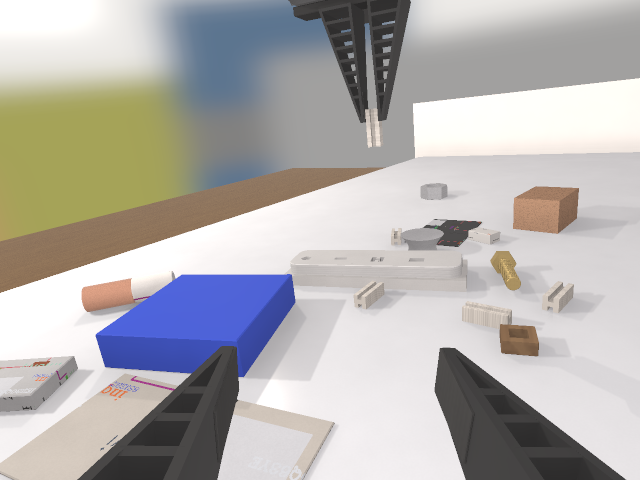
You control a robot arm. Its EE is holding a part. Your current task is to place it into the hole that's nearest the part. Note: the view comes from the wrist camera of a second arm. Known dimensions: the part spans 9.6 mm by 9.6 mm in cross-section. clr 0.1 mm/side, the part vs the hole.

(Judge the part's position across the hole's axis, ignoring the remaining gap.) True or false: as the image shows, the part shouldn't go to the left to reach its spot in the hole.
False
